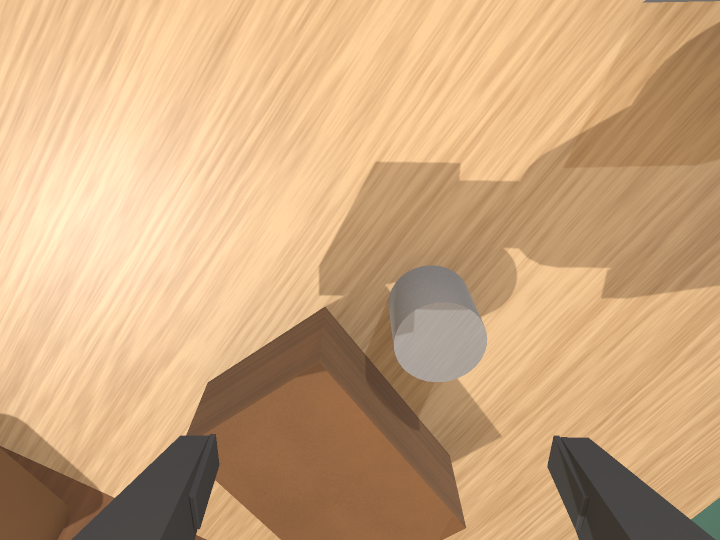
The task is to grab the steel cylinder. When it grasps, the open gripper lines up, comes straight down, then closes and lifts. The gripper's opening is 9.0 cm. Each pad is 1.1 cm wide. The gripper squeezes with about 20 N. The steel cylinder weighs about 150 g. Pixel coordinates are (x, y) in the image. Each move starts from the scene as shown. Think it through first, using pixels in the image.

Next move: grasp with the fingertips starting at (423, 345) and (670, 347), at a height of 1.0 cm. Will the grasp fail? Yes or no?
Way in: a finger hits the steel cylinder at (430, 361).
Answer: Yes

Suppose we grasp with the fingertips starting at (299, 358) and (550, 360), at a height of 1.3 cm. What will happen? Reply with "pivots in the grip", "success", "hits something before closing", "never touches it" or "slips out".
Way in: a finger hits the box at (292, 412).
Answer: hits something before closing
